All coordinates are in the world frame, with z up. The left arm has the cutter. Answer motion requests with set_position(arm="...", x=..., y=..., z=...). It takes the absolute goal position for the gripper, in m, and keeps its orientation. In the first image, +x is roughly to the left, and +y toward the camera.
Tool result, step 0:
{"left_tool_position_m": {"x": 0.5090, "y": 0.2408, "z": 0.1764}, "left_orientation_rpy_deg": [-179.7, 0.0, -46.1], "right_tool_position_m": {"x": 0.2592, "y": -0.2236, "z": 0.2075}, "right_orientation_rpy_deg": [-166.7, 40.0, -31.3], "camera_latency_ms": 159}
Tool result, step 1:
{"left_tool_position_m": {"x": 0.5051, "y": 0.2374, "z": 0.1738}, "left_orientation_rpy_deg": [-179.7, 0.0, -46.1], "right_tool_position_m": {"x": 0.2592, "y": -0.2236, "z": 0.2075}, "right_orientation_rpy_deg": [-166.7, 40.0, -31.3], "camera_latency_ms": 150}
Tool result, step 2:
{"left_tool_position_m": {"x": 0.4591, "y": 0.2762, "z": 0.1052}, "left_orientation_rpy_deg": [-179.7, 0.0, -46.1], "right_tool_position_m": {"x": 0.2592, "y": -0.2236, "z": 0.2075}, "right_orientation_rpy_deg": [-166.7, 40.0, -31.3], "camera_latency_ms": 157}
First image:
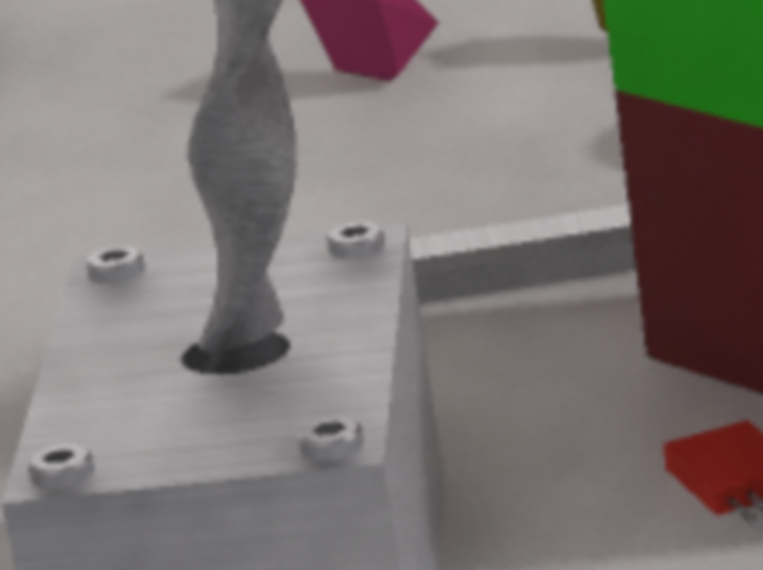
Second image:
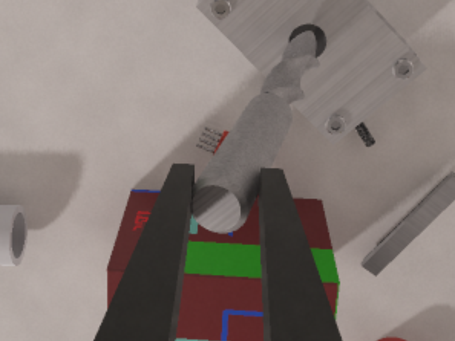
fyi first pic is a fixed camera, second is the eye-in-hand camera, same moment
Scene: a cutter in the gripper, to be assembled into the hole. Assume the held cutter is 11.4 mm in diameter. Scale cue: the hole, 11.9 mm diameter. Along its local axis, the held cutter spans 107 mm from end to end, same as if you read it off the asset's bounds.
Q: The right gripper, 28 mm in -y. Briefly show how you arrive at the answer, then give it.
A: Now at {"x": 0.2592, "y": -0.2236, "z": 0.2075}
Move by {"x": 0.0000, "y": -0.0280, "z": 0.0000}
x: 0.2592 + 0.0000 = 0.2592
y: -0.2236 - 0.0280 = -0.2516
z: 0.2075 + 0.0000 = 0.2075
So: set_position(arm="right", x=0.2592, y=-0.2516, z=0.2075)
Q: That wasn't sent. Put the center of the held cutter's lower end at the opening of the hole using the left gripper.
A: set_position(arm="left", x=0.4599, y=0.2771, z=0.1032)
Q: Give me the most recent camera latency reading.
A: 157 ms
